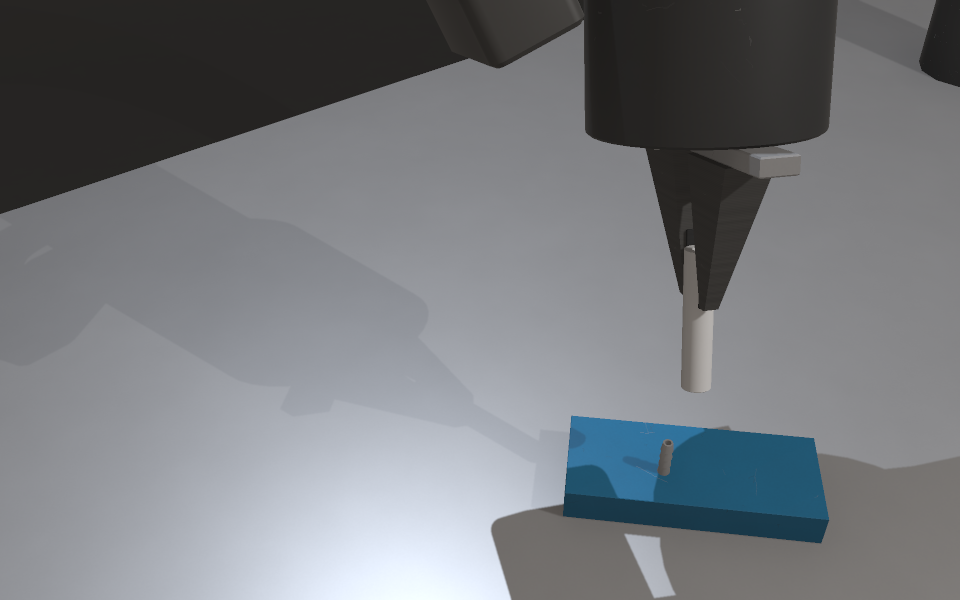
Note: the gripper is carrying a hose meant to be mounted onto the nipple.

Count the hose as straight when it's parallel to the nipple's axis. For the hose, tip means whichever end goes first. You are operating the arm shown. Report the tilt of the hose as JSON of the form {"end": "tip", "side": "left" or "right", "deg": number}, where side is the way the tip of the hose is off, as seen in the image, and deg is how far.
{"end": "tip", "side": "right", "deg": 8}
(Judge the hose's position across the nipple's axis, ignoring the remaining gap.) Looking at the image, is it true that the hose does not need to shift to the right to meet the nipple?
Yes
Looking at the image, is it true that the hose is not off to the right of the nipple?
No
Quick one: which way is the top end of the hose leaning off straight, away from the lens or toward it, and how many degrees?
Away from the lens, 18°
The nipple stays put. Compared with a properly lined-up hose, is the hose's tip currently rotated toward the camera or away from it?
The tip is rotated 18° toward the camera.
